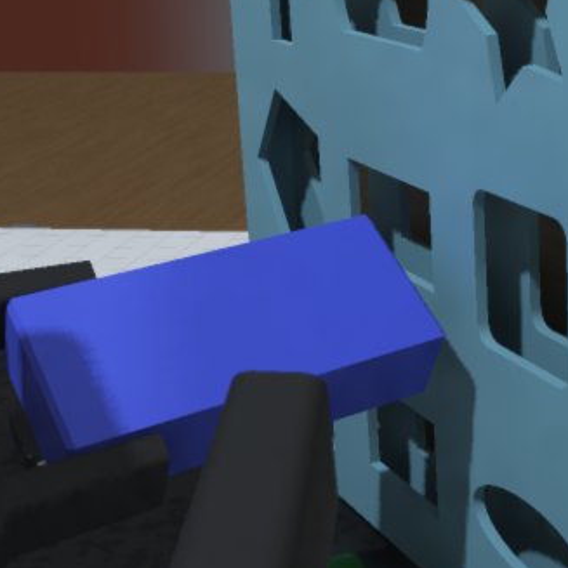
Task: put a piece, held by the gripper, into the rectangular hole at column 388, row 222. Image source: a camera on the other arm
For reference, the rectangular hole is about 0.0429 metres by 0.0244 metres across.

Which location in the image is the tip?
(399, 300)
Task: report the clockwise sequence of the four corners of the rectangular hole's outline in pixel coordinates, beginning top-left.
(347, 157), (429, 192), (433, 293), (353, 248)
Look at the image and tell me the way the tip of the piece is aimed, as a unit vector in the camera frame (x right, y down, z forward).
[0.81, -0.18, 0.56]
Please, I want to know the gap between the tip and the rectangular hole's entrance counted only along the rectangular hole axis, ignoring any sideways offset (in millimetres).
9.0
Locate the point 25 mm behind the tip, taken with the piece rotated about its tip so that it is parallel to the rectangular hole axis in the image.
(298, 324)
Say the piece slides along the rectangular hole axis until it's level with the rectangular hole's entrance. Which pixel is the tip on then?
(433, 292)
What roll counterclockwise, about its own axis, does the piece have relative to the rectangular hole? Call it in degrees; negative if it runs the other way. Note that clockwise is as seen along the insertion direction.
-32.4
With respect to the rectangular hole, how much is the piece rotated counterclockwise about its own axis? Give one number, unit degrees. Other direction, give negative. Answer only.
-32.4
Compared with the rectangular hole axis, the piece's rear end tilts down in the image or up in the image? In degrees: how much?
2.2 deg down
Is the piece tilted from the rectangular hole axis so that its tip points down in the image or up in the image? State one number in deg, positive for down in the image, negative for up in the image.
-2.2
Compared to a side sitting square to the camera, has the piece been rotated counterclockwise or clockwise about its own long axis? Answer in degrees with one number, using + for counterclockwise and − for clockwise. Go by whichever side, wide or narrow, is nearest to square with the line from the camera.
34.7
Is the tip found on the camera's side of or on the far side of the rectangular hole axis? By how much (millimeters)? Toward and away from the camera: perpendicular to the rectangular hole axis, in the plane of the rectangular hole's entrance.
15.7 mm to the camera's side
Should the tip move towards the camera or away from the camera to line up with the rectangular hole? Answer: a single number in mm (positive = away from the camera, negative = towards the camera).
15.7
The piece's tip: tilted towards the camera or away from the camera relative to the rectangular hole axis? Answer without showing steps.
Away
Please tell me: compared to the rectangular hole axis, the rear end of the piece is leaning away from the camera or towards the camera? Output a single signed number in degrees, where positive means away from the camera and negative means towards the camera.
-1.9
